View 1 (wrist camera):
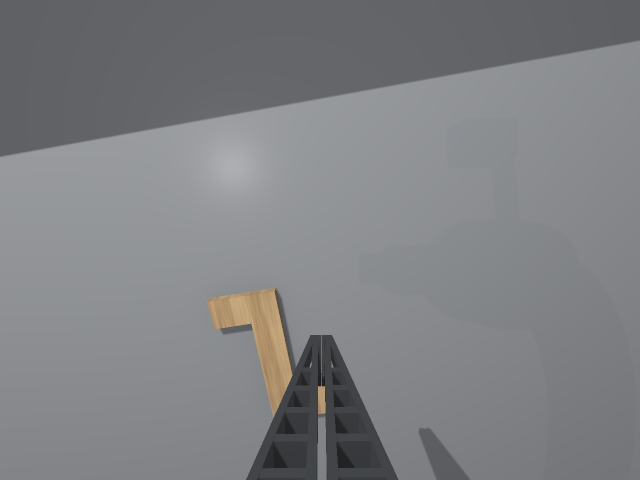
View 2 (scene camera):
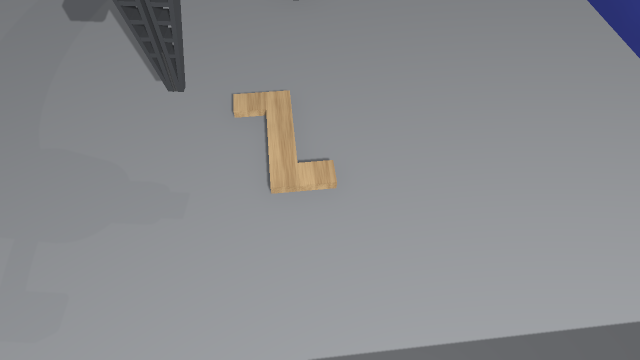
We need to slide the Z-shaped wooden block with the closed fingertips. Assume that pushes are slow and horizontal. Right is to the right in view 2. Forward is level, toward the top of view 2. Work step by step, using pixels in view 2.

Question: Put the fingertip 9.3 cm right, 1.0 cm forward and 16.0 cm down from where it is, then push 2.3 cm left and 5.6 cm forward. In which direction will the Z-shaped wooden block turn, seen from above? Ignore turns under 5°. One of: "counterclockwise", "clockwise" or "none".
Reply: Center of mass: (281, 137)
Path: (318, 214) to (296, 168)
The line of the push goes through the center of mass.
That leaves almost no lever to turn it.
Answer: none
